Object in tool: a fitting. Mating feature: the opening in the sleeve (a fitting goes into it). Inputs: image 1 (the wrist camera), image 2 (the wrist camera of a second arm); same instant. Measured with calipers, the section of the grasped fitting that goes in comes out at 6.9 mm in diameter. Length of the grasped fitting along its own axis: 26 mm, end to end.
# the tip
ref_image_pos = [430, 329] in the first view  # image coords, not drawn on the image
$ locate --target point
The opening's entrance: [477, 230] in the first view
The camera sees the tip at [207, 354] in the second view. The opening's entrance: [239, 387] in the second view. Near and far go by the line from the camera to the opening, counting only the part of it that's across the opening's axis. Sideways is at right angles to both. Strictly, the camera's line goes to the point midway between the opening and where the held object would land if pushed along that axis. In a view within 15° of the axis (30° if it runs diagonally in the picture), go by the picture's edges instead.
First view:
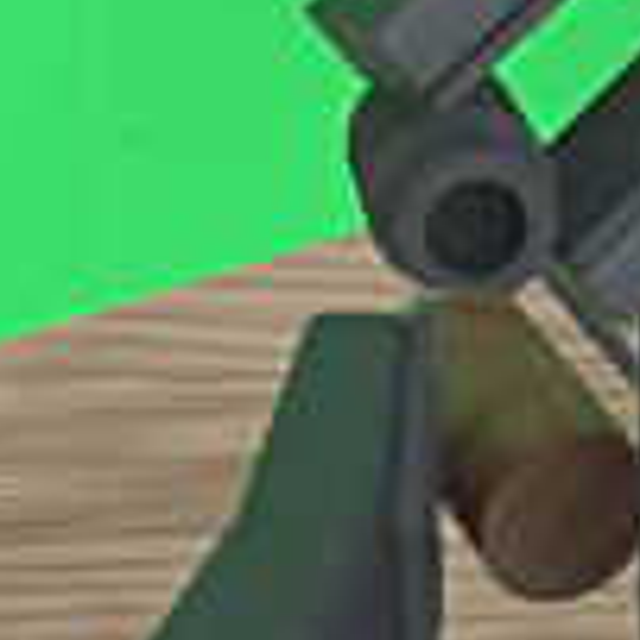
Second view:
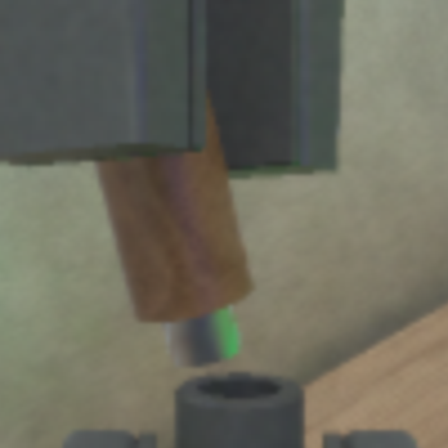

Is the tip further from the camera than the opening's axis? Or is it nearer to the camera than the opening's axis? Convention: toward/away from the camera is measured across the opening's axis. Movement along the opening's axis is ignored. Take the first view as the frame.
Further

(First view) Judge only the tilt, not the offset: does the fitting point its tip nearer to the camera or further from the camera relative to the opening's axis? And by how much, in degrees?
Nearer, 11°

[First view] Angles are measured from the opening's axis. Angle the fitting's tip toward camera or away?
away

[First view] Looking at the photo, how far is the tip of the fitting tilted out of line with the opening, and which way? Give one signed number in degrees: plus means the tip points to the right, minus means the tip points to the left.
-9°

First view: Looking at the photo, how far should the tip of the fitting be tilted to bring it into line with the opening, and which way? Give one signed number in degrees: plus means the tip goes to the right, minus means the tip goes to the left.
9°

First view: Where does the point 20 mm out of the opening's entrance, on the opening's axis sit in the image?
[525, 329]

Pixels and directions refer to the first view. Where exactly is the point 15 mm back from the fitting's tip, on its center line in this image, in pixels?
[506, 432]

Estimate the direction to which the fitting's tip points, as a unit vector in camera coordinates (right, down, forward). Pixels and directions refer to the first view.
[-0.40, -0.27, 0.88]

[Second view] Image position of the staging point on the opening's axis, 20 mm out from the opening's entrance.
[239, 171]

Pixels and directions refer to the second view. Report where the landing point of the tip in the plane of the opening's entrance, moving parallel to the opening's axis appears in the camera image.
[207, 368]

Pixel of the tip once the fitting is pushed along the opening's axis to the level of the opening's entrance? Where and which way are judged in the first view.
[428, 322]

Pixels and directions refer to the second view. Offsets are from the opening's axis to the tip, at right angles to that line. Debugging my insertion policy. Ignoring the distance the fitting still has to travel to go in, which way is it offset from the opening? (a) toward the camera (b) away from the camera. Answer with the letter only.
b

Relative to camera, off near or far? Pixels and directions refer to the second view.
Far
